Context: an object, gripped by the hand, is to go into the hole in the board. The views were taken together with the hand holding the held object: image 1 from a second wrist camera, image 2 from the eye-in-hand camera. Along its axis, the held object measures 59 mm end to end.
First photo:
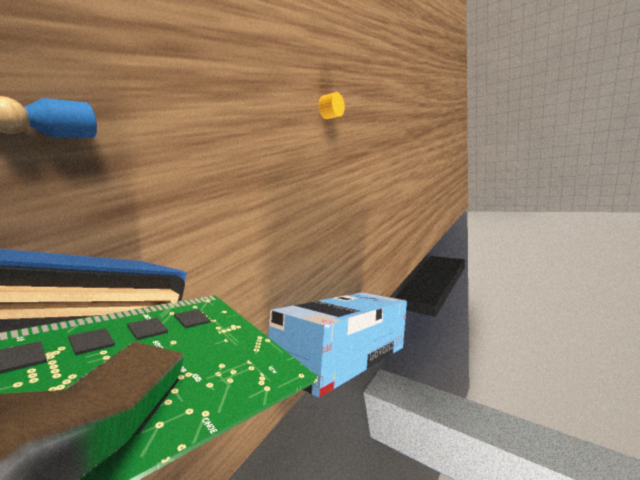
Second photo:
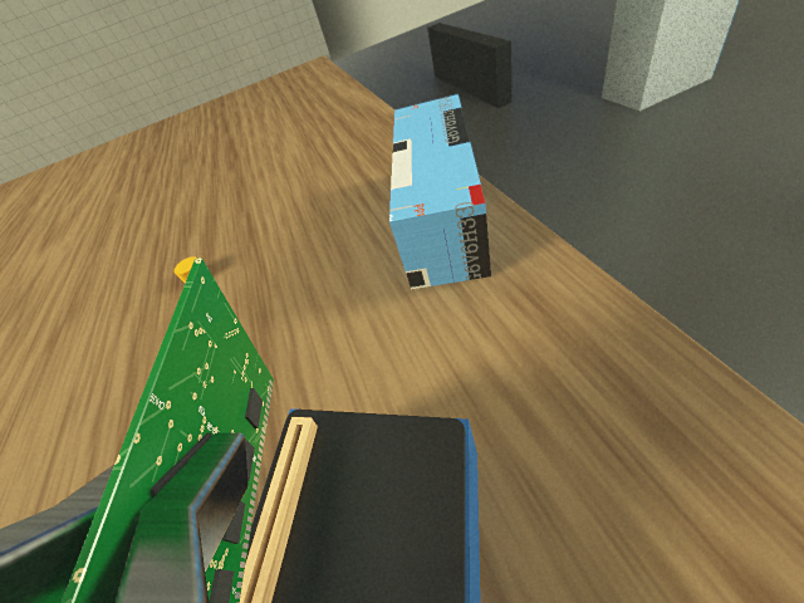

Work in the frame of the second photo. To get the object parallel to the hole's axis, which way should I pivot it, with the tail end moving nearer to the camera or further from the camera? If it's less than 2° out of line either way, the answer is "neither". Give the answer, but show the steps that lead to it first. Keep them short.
If it were straight, the object would be seen about 28° from end-on
It's seen about 21° from end-on
Its tail end leans 28 - 21 = 7° nearer to the camera, so its leading end points further from the camera
Answer: further

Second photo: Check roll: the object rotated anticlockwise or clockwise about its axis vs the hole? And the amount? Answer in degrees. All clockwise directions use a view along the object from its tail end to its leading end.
anticlockwise, 11°

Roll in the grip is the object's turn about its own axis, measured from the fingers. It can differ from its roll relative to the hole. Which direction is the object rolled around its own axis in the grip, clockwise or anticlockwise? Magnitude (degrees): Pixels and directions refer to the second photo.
anticlockwise, 5°

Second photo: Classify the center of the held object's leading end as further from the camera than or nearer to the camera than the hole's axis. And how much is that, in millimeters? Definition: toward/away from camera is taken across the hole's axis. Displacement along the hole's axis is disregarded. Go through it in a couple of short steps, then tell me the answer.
The second photo: leading end at (250, 511), hole at (259, 561)
The first photo: leading end at (96, 317), hole at (43, 305)
Let g be the gap along the axis, d the offset away from the second photo's camera, and s the offset downward in the second photo
s ≈ -9.8 mm
In the second photo it looks 7.1 mm out along the axis: 0.42 g + 0.9 d + 0.08 s = 7.1
In the first photo it looks 10.3 mm out along the axis: 0.37 g - 0.65 d - 0.66 s = 10.3
Solving: g = 14.1 mm, d = 2.2 mm
Answer: further, 2.2 mm

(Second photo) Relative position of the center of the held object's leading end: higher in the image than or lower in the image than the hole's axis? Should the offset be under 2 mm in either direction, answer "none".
higher

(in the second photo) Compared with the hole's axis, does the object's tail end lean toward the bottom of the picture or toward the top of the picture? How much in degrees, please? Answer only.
0°

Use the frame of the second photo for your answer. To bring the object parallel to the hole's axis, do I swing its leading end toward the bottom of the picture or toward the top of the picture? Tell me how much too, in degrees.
0°
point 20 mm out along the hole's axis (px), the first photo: (59, 327)
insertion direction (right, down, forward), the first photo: [-0.77, -0.19, 0.61]
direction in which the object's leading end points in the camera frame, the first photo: [-0.72, -0.30, 0.62]
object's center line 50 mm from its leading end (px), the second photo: (157, 459)
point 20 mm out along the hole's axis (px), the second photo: (226, 552)
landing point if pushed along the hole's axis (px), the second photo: (270, 521)
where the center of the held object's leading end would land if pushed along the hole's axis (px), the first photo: (82, 303)

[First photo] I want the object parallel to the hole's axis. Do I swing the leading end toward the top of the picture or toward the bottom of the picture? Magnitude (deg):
down, 6°

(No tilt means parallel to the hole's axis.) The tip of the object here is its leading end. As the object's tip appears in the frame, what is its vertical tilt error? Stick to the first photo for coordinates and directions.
Tip tilted up
